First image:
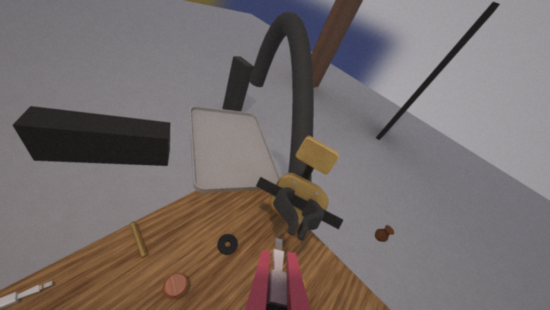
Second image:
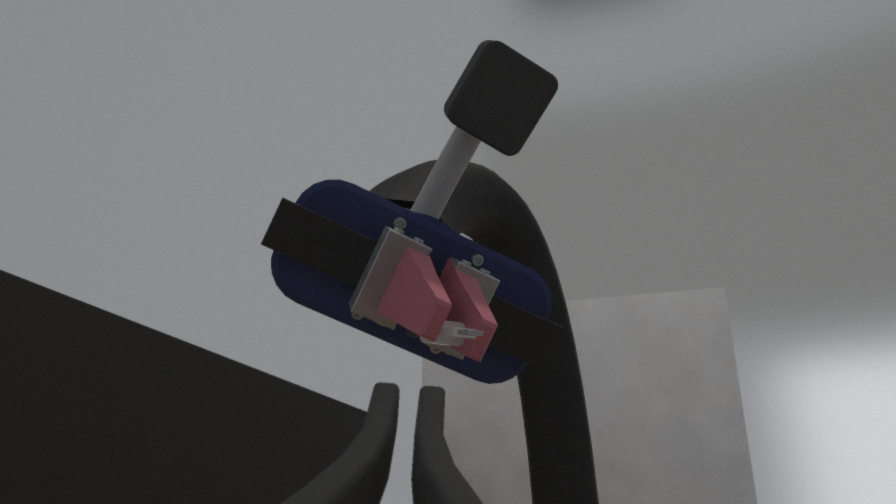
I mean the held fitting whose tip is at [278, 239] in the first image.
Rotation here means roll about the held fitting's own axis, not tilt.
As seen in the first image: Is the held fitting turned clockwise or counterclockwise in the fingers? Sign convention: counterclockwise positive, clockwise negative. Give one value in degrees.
-16
